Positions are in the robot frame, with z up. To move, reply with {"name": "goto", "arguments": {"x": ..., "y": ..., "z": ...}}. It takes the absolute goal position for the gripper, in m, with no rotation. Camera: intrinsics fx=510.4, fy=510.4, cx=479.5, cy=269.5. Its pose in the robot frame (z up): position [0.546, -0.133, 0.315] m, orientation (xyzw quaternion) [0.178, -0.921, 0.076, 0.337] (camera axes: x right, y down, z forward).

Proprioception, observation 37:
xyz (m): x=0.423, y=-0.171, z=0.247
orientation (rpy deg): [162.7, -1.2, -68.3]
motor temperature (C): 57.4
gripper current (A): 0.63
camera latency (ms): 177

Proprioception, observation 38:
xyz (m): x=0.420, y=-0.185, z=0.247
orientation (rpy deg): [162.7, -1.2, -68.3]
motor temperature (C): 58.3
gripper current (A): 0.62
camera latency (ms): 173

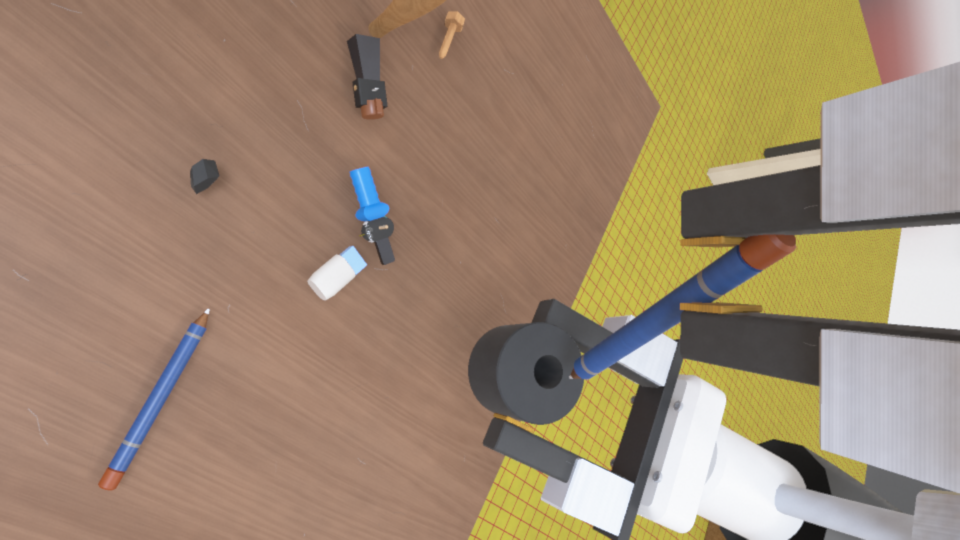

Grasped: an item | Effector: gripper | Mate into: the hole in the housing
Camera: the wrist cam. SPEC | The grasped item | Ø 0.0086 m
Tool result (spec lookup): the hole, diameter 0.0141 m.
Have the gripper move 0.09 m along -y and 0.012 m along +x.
{"name": "goto", "arguments": {"x": 0.432, "y": -0.275, "z": 0.247}}

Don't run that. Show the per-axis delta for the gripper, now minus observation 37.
x=-0.003, y=-0.014, z=0.000
